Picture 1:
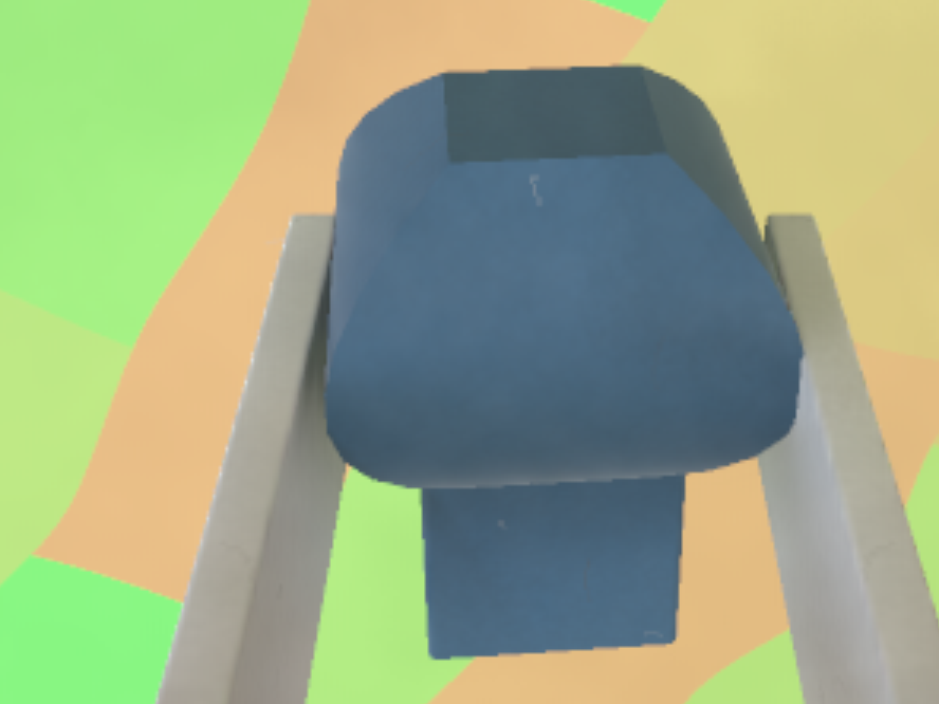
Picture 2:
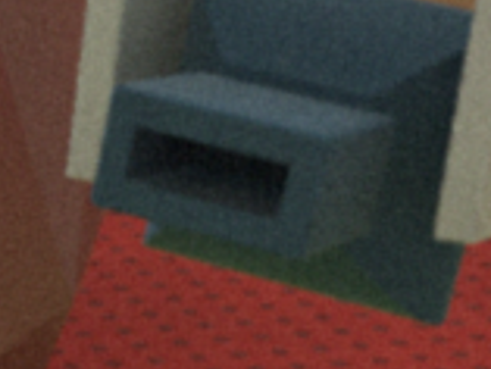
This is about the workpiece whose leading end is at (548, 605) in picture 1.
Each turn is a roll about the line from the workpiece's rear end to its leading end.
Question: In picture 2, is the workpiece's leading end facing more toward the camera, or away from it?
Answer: toward
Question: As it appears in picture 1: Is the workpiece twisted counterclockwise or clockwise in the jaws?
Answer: counterclockwise
